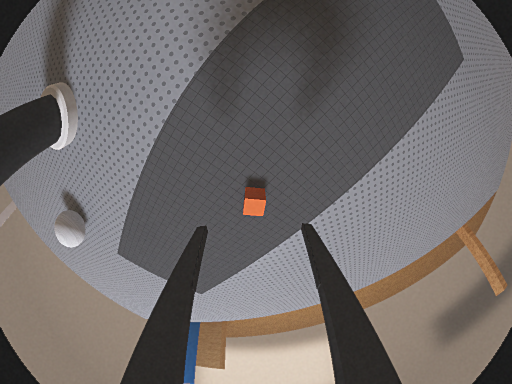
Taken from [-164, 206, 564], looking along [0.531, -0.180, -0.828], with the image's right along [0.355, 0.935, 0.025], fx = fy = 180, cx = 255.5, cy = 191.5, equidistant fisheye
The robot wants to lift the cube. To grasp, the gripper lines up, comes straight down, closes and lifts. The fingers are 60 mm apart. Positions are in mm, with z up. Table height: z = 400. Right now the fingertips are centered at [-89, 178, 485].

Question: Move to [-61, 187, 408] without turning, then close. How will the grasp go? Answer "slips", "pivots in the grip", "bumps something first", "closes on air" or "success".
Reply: slips

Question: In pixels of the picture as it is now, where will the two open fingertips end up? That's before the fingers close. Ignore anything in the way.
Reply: [242, 190] and [298, 189]

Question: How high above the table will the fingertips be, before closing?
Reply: 8 mm

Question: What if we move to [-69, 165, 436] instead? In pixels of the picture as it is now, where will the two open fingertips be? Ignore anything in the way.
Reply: [215, 208] and [280, 206]

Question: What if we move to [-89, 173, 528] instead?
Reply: [185, 290] and [307, 289]

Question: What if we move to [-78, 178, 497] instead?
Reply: [212, 253] and [308, 250]

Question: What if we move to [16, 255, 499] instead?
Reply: [340, 286] and [387, 274]

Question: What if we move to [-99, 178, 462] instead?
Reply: [206, 195] and [291, 192]

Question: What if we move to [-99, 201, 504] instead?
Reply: [229, 230] and [346, 224]

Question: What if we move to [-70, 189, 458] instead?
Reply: [236, 216] and [310, 214]

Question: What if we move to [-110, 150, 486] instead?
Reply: [155, 216] and [247, 217]
